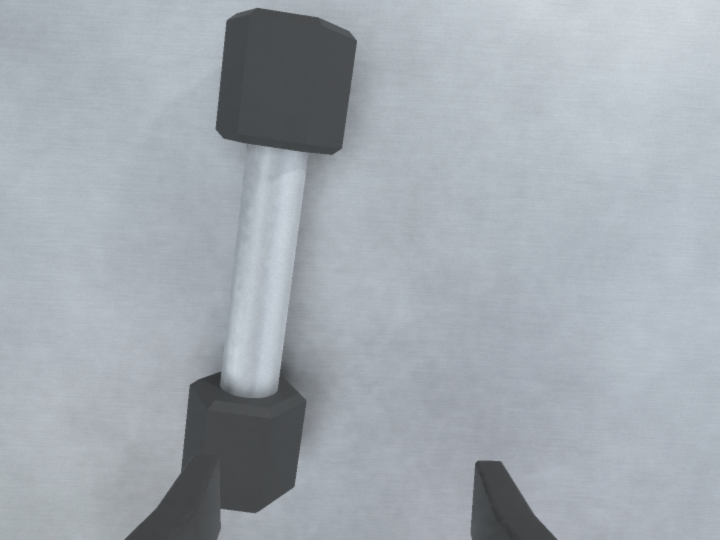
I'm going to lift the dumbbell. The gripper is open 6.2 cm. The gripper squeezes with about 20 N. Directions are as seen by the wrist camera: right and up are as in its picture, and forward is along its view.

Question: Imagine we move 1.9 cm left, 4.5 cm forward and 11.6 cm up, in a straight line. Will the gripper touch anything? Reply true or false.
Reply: false

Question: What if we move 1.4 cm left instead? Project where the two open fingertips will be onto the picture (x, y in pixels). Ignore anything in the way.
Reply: (162, 494) and (414, 499)

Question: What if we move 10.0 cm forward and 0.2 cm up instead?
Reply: (274, 401) and (428, 404)
